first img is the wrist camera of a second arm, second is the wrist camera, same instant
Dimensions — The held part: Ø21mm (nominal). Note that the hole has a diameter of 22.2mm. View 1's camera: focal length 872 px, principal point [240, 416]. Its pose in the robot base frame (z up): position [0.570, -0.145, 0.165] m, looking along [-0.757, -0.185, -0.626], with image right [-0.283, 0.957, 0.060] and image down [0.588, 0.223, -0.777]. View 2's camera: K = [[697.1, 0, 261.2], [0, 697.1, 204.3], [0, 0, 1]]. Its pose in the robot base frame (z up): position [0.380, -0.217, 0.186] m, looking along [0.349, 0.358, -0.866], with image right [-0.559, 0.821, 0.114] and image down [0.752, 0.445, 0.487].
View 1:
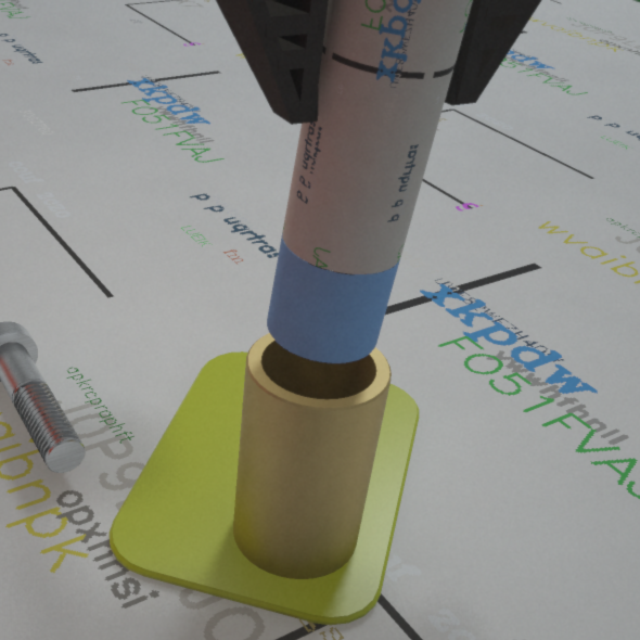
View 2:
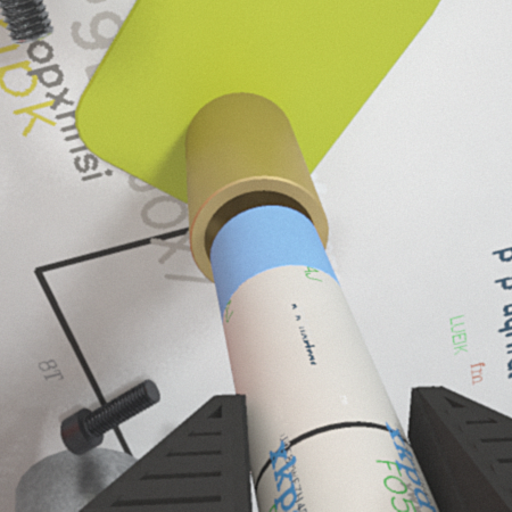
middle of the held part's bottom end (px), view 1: [321, 331]
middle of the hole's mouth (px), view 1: [318, 363]
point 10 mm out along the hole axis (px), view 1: [325, 319]
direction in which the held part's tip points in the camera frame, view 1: [-0.13, 0.76, 0.64]
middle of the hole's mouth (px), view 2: [260, 239]
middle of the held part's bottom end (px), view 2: [265, 252]
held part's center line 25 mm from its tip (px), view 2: [293, 342]
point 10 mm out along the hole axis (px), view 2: [266, 268]
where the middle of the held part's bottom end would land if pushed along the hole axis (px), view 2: [261, 233]
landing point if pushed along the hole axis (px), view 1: [317, 359]
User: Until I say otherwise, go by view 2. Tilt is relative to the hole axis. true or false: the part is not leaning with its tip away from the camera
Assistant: true
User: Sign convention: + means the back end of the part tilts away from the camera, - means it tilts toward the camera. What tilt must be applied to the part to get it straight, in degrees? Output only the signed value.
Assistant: -3
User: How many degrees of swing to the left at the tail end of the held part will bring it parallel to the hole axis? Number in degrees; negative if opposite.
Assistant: 3
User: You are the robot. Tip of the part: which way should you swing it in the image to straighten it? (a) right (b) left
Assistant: a
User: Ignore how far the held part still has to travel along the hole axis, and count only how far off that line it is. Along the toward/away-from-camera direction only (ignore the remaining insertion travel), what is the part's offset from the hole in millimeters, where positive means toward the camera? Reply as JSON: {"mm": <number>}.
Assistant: {"mm": 1}
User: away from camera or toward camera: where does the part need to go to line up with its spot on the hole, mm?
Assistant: away from camera, 1 mm
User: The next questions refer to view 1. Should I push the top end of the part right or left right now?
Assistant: Left
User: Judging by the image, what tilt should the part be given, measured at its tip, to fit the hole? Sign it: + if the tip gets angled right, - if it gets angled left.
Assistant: 4°
